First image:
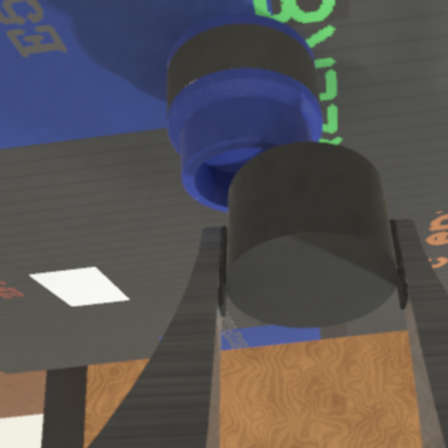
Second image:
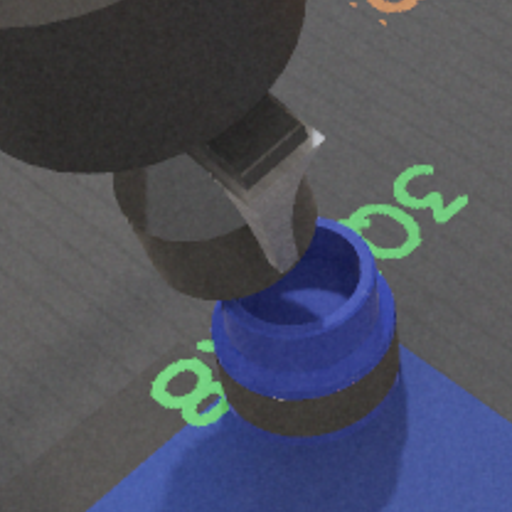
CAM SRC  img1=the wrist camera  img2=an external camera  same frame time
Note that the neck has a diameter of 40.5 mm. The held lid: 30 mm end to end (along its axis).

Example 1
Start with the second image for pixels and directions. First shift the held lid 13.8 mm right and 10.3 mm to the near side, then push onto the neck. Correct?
Not yet. Swing the held lid's rear end 8° right and 8° to the far side, pivoting on its leading end. Then make that move, and push it straight on.
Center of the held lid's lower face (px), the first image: (306, 199)
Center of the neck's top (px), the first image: (249, 181)
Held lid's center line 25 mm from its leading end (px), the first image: (311, 271)
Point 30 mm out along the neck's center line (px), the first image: (255, 272)
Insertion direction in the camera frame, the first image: [-0.09, -0.93, 0.37]
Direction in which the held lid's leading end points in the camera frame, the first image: [-0.04, -0.84, 0.54]
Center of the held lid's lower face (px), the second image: (232, 224)
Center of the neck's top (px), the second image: (296, 273)
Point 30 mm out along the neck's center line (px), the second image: (284, 196)
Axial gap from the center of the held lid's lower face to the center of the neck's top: 11.7 mm
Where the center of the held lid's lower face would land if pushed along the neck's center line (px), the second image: (238, 254)
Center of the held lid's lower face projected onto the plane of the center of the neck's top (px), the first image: (302, 165)
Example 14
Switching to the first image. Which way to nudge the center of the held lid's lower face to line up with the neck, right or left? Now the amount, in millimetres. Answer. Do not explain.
Left, 16.0 mm
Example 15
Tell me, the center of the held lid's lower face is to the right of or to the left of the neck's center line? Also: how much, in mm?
Right, 16.0 mm
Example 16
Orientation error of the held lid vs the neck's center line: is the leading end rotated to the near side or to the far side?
Far side
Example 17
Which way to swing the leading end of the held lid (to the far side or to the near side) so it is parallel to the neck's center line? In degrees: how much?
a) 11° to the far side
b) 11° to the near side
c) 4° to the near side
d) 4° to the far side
b
